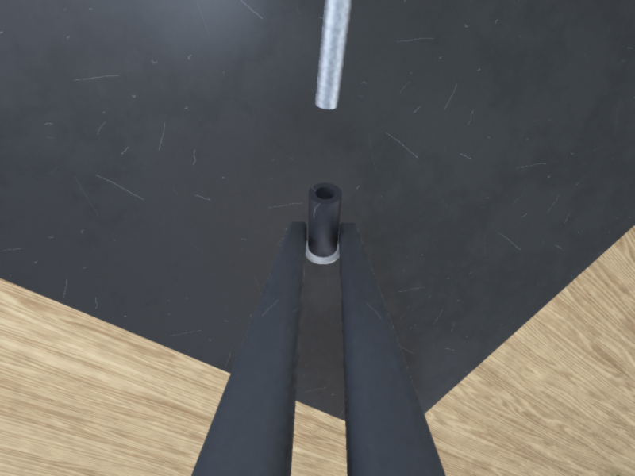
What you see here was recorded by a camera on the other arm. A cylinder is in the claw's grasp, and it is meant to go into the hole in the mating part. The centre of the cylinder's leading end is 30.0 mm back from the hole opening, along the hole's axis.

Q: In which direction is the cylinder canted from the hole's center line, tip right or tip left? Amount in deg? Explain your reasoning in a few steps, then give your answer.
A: Tip at (326, 104)
20 mm back along its center line: (336, 15)
If it were straight, that would be at (330, 15)
The difference has a component of 6.8 px right
At about 4.6 px/mm, that's 6.8 / 4.6 = 1.5 mm
Its back end leans asin(1.5 / 20) = 4° that way, so its tip points left
Answer: left, 4 deg

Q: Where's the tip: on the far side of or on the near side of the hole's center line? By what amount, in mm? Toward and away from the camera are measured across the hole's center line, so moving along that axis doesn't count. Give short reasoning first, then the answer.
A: Tip at (326, 104), hole at (325, 193)
Gap along the axis ≈ 30.0 mm
Pushed straight in, it lands at (322, 195)
Its miss has a component of 2.9 px to the near side
Scale that way ≈ 2.01 px/mm
Offset = 2.9 / 2.01 = 1.4 mm
Answer: near side, 1.4 mm

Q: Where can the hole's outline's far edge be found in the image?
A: (325, 187)

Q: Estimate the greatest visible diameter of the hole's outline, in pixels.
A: 19 px

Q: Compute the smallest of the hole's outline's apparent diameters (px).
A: 12 px

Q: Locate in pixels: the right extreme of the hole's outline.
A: (334, 193)

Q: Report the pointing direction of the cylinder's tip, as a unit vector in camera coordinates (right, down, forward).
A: [-0.10, 0.71, 0.69]

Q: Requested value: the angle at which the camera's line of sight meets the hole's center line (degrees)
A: 51 deg

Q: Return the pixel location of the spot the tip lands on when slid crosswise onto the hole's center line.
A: (329, 101)
